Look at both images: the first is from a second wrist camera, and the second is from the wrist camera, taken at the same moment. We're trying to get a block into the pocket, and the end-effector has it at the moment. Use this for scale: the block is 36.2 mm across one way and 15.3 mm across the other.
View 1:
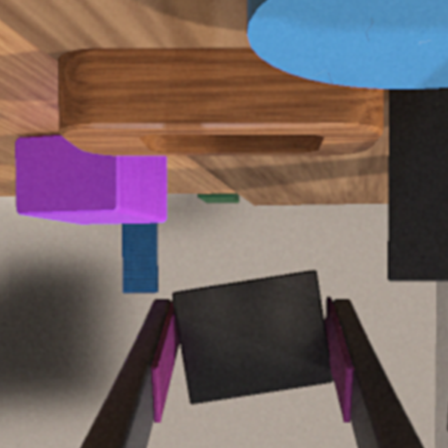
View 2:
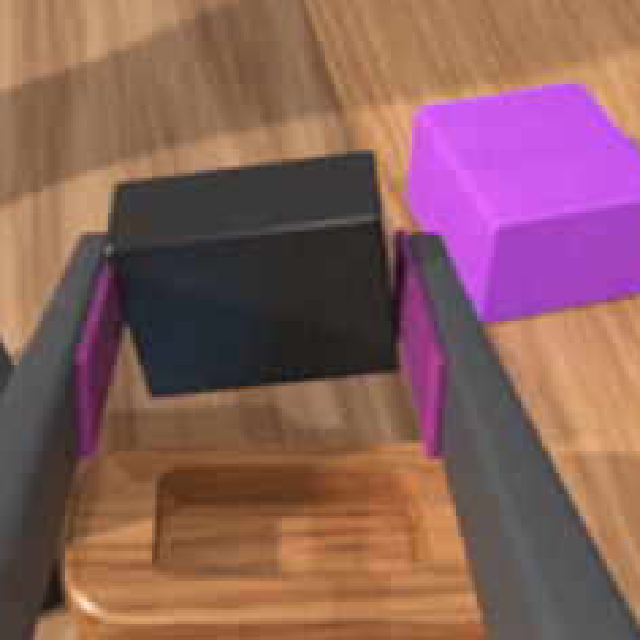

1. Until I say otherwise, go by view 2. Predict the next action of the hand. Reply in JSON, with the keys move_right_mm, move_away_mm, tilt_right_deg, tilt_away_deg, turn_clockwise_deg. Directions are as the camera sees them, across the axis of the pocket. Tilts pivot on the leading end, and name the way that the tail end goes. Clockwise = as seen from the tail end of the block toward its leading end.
{"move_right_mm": 2.9, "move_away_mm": -4.5, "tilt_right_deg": 9, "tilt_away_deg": -1, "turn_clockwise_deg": -1}
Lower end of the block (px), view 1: [244, 280]
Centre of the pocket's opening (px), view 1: [232, 144]
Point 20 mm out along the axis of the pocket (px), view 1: [233, 225]
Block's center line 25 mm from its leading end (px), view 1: [259, 376]
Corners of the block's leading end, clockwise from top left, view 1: [172, 292], [179, 290], [310, 269], [315, 269]
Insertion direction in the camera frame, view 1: [0.00, -1.00, -0.04]
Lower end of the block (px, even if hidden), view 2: [274, 350]
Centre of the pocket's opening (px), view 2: [289, 518]
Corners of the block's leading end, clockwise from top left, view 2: [159, 330], [390, 303], [398, 371], [152, 398]
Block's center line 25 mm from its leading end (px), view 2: [246, 217]
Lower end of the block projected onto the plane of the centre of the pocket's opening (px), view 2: [272, 496]
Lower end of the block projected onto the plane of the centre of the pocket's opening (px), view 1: [244, 147]
